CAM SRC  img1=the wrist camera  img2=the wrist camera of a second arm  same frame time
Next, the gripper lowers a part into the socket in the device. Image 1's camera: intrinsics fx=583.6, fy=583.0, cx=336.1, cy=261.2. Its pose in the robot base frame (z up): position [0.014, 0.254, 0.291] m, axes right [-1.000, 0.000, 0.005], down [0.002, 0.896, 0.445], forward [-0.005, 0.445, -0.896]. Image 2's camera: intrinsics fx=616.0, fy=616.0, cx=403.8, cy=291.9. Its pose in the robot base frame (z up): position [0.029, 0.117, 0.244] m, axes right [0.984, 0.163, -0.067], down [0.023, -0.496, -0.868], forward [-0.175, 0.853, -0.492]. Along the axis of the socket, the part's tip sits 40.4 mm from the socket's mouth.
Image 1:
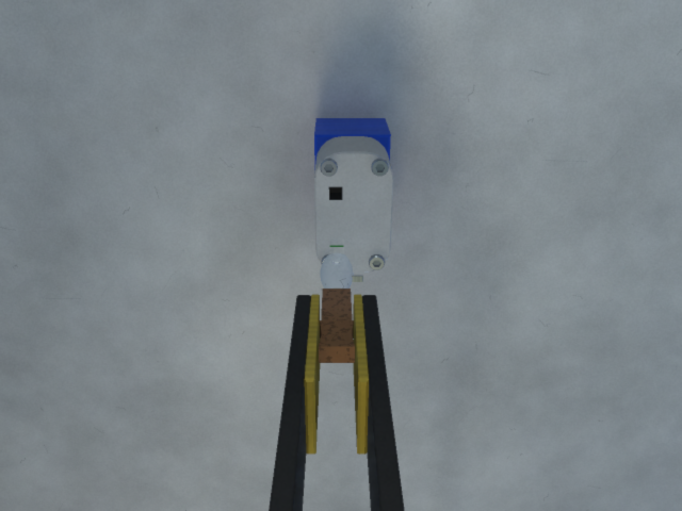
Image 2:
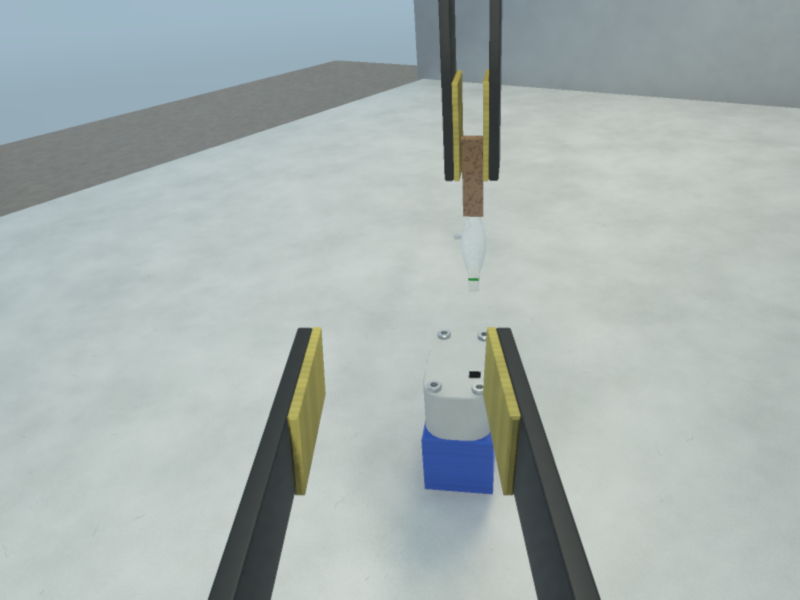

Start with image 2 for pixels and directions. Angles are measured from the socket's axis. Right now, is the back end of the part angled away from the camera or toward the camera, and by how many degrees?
Toward the camera, 2 degrees
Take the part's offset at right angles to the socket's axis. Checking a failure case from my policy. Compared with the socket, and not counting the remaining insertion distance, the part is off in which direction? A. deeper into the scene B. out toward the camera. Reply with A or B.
A
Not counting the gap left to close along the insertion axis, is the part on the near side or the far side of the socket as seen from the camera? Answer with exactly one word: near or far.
far
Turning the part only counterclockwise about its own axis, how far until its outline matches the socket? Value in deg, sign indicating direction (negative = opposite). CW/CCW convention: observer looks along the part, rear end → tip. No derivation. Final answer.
0
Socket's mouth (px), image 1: [335, 193]
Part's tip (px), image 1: [336, 245]
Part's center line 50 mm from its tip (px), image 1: [336, 327]
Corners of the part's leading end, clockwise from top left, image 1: [329, 238], [343, 238], [343, 251], [329, 251]
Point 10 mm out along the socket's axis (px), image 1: [336, 202]
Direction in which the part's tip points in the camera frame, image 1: [0.00, -0.42, 0.91]
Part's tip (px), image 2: [474, 289]
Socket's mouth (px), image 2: [474, 374]
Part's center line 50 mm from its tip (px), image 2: [472, 169]
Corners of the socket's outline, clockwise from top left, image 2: [469, 371], [480, 371], [480, 378], [468, 377]
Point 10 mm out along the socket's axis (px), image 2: [474, 355]
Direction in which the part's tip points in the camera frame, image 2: [0.07, 0.85, 0.52]
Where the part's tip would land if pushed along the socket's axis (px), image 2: [475, 370]
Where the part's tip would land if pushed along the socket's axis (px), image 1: [336, 200]
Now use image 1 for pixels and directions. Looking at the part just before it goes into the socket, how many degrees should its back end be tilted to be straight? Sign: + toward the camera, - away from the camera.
-2°
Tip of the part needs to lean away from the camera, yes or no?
No
